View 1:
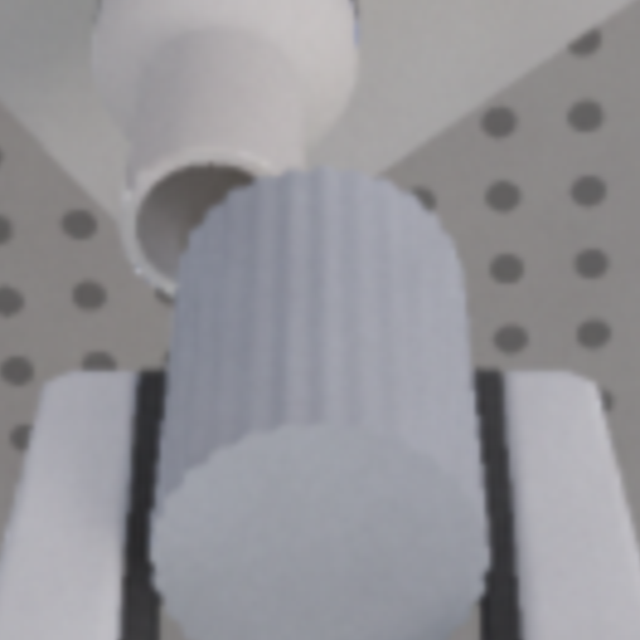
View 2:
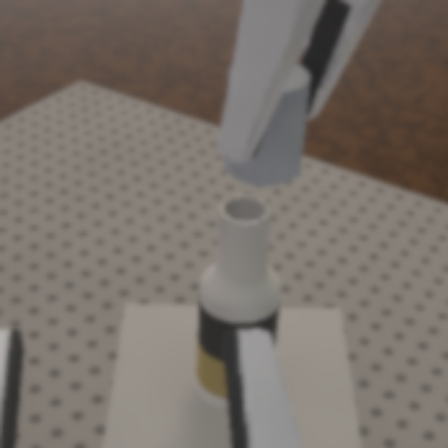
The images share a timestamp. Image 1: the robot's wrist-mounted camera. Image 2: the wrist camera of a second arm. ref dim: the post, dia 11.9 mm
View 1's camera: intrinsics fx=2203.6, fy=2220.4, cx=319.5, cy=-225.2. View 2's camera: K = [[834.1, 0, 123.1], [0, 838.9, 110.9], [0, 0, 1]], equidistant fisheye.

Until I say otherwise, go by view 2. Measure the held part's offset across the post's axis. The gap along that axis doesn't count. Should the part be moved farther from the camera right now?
No

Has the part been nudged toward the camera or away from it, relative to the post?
Away from it

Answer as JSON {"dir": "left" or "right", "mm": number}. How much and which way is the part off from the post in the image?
{"dir": "right", "mm": 3.3}
